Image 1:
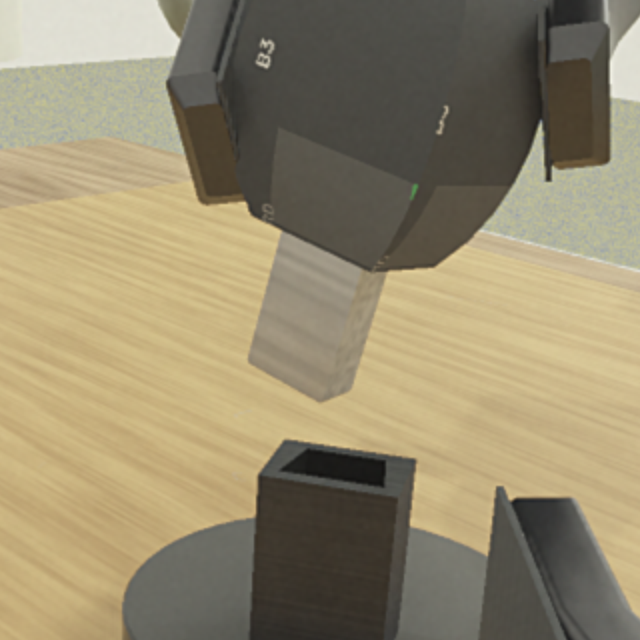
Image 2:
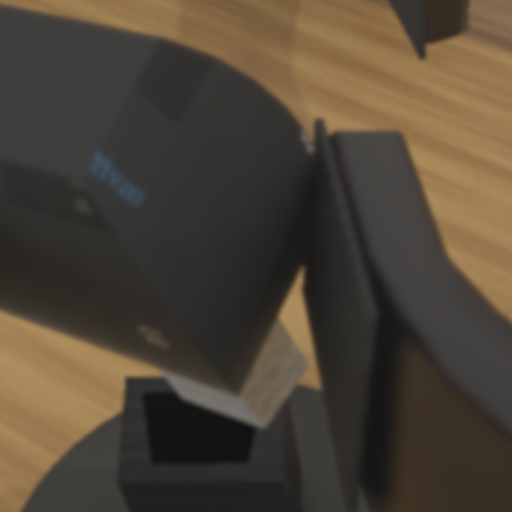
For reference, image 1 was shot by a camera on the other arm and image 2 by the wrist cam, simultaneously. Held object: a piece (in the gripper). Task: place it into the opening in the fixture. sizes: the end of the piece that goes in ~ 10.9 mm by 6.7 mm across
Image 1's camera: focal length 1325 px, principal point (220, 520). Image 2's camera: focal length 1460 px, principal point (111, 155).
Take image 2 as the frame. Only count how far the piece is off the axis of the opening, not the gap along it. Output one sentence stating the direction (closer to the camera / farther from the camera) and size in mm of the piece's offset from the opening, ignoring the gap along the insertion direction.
The piece is 1.6 mm closer to the camera.

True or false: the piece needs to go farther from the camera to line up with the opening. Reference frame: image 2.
True

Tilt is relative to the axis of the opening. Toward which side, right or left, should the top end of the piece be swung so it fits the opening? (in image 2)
right

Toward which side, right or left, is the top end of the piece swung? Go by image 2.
left

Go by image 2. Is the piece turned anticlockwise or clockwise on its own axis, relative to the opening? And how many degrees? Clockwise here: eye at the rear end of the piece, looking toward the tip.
26° clockwise

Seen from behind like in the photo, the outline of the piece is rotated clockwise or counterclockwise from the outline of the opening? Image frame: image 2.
clockwise
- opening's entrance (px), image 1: (338, 466)
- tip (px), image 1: (302, 380)
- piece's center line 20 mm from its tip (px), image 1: (354, 198)
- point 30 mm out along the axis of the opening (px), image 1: (361, 189)
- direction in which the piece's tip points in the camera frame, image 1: [-0.24, 0.87, 0.44]
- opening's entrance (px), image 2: (201, 426)
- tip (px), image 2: (240, 382)
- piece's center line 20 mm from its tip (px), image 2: (161, 274)
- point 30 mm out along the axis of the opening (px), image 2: (149, 251)
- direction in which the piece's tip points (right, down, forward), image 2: [0.37, 0.54, 0.76]
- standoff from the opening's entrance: 9.2 mm
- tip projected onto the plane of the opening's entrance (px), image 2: (252, 429)
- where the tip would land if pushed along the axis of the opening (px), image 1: (297, 458)
